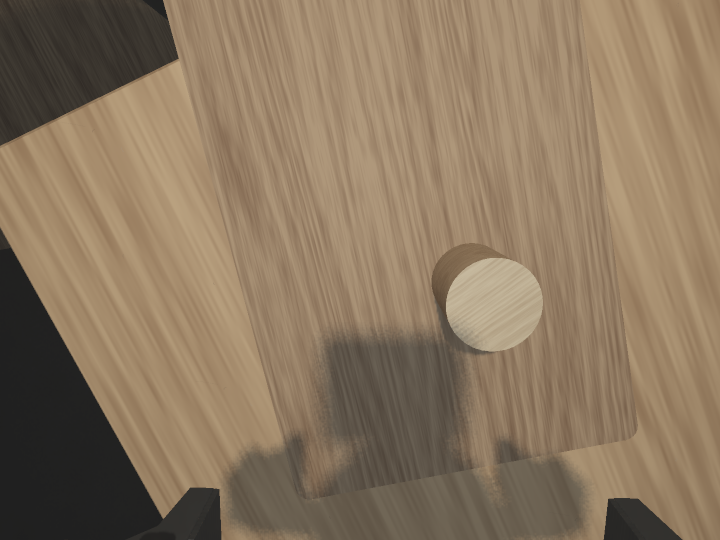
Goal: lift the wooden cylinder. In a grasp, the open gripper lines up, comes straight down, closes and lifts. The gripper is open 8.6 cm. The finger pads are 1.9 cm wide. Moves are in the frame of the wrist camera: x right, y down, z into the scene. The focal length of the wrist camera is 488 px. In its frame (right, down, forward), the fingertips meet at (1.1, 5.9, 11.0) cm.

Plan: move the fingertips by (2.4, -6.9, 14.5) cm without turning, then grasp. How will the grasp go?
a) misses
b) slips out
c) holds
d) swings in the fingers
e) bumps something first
e
